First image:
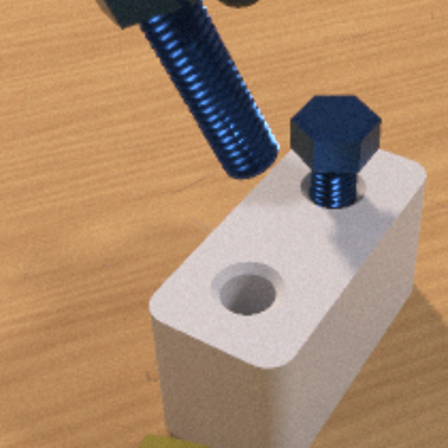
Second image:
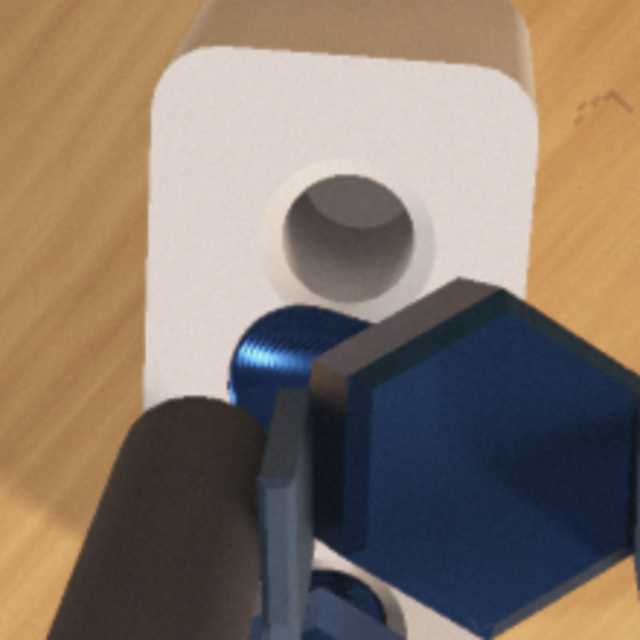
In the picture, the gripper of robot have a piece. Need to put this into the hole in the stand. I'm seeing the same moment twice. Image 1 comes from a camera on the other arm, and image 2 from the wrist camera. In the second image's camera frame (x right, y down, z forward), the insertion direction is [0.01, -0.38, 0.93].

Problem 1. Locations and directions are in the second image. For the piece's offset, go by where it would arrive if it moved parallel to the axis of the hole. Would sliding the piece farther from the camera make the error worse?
Yes

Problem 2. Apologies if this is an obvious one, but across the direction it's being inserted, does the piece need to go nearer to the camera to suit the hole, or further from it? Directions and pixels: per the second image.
nearer

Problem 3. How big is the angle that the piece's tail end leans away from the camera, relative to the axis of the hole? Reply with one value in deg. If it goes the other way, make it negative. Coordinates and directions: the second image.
-16

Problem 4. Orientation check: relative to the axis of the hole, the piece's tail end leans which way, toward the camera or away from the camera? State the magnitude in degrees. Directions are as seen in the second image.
Toward, 16°

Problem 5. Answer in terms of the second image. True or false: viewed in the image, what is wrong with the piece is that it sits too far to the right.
False

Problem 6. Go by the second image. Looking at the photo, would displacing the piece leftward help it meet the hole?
No
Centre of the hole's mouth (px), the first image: (247, 288)
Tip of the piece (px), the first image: (252, 159)
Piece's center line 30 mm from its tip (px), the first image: (186, 41)
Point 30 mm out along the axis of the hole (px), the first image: (243, 184)
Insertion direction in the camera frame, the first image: [0.00, 0.77, 0.63]
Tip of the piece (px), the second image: (298, 375)
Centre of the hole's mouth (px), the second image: (347, 245)
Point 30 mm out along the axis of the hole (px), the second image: (328, 345)
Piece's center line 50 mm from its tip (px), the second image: (494, 466)
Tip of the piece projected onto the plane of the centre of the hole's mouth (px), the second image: (325, 247)
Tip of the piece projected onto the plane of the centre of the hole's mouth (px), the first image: (256, 290)

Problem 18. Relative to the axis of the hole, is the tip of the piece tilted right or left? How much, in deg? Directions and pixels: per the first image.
Right, 22°

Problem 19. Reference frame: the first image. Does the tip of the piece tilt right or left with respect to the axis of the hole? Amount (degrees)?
Right, 22°
